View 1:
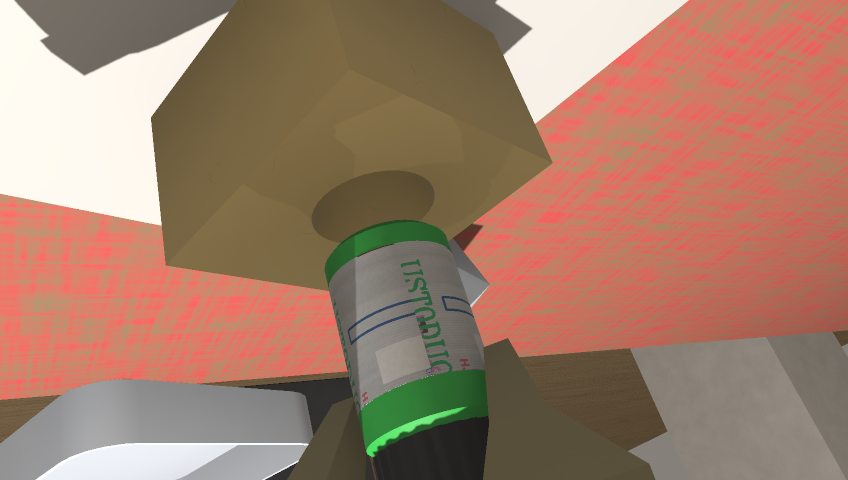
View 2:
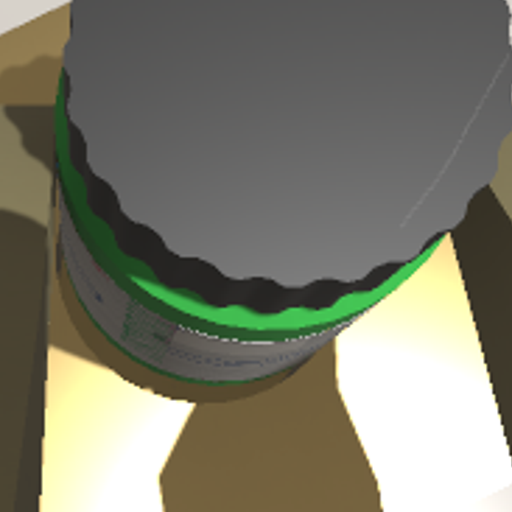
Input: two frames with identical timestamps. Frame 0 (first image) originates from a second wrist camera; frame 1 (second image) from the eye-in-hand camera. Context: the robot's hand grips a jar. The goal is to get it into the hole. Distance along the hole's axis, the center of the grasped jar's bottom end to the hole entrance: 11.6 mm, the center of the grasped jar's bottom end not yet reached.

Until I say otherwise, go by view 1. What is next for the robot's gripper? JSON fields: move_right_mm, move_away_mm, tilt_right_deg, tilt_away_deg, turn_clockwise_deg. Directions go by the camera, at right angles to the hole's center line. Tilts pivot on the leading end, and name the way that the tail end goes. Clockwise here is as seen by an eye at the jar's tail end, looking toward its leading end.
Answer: {"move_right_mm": 0.2, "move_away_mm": -0.1, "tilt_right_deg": 0, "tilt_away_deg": 0, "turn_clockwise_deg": 0}
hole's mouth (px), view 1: [374, 209]
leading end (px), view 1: [385, 250]
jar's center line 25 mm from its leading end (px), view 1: [413, 348]
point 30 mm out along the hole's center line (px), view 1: [406, 320]
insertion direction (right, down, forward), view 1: [-0.27, -0.84, 0.48]
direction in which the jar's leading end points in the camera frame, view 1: [-0.27, -0.84, 0.48]
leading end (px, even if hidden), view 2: [213, 235]
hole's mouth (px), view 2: [201, 255]
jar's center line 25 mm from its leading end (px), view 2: [238, 178]
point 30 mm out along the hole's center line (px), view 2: [228, 195]
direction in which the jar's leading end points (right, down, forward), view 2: [0.01, 0.25, 0.97]
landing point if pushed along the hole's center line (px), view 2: [204, 255]
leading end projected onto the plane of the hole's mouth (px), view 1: [373, 210]
